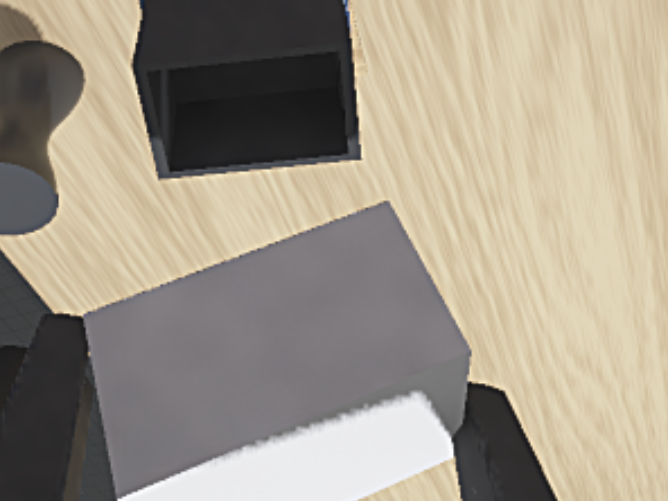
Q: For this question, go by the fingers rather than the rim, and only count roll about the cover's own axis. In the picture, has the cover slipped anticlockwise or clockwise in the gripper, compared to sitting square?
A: anticlockwise
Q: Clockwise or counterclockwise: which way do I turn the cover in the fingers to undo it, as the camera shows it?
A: clockwise
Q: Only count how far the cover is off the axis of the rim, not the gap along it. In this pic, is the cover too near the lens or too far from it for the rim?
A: Too far
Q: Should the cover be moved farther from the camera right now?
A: No
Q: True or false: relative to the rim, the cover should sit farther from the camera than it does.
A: False
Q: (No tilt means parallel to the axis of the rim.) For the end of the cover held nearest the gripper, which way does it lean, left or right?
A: right
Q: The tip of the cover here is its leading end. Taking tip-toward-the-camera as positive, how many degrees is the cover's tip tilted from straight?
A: 9 degrees
